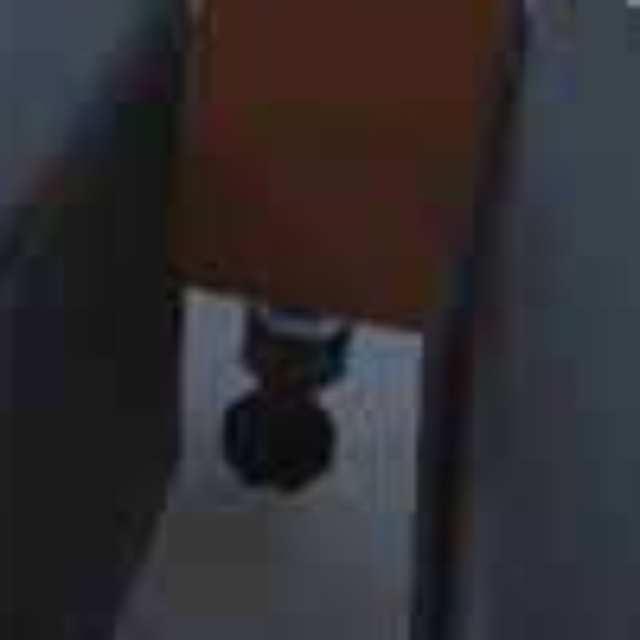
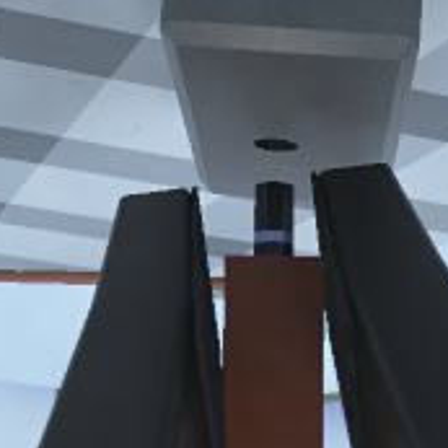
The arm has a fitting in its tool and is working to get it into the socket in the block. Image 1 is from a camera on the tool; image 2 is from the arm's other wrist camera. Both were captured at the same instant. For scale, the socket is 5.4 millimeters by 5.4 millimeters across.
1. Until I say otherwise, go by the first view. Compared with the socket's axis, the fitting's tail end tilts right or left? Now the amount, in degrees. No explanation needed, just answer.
Left, 4°
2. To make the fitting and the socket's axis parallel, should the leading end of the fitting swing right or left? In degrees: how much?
Left, 4°
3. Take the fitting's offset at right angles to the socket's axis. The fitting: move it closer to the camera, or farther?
Closer
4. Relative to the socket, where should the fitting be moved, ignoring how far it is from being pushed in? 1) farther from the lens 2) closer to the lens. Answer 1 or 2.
2
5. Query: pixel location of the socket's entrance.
(278,437)
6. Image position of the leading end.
(295,351)
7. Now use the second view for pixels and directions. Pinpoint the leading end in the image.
(274,186)
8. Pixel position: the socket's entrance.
(275,145)
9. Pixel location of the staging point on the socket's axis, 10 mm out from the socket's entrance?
(269,223)
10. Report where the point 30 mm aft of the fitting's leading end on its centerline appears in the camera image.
(272,429)
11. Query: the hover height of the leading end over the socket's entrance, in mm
5 mm
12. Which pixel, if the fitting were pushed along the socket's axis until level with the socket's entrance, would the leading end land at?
(277,150)
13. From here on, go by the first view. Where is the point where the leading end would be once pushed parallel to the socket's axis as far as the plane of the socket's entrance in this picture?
(280,397)
